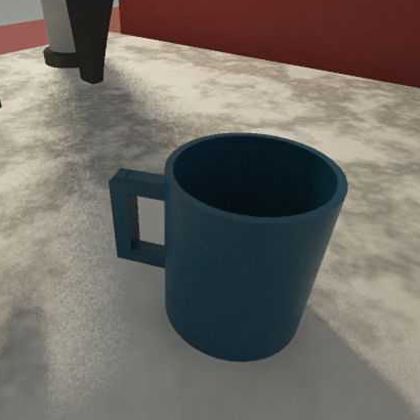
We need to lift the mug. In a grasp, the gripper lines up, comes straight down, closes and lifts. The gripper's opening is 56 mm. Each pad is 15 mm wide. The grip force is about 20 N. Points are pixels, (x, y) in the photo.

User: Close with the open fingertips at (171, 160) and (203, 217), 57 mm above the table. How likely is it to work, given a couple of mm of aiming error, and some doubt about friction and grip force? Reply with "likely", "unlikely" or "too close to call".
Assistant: likely
